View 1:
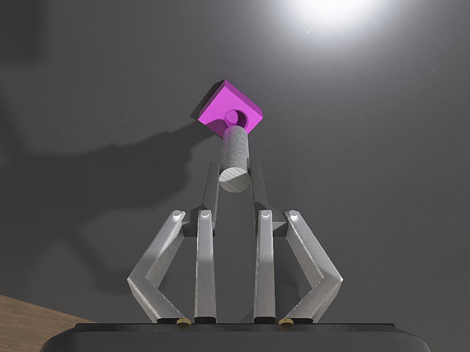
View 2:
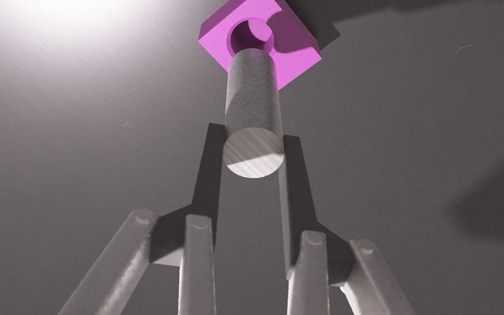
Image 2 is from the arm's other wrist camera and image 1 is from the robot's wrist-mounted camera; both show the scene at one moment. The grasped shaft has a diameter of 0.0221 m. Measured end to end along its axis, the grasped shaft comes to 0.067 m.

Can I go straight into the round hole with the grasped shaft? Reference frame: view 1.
Yes. It's lined up and straight, so guide it straight in.
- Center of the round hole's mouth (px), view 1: (235, 121)
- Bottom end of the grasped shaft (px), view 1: (235, 136)
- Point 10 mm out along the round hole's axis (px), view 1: (235, 126)
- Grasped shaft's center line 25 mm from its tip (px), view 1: (235, 150)
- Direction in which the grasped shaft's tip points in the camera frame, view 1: [0.01, -0.58, 0.81]
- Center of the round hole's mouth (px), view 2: (252, 42)
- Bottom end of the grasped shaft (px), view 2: (252, 70)
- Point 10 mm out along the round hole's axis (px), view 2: (252, 50)
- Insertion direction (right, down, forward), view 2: [0.00, -0.58, 0.81]
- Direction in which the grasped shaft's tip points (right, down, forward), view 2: [-0.01, -0.58, 0.81]
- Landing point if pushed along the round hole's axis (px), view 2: (251, 42)
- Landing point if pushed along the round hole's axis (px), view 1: (235, 121)
